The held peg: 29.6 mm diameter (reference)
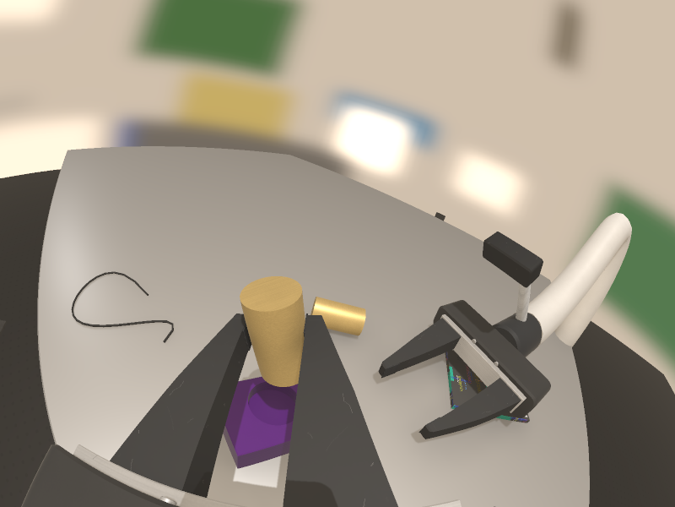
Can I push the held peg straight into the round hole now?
Not yet. Swing the held peg's back end 17° to the right, pivoting on its tip. Shift the held peg 5.2 mm toward the viewer. Then slide it straight in.
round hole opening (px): (274, 402)
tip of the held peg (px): (285, 366)
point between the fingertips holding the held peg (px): (279, 323)
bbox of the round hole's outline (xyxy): [247, 381, 300, 425]
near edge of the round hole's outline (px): (269, 424)
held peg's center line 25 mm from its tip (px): (278, 335)
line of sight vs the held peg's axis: 42°
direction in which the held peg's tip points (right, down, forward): [0.01, 0.90, 0.43]
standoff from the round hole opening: 32.6 mm
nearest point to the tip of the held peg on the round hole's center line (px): (281, 373)
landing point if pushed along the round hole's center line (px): (277, 396)
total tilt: 17°
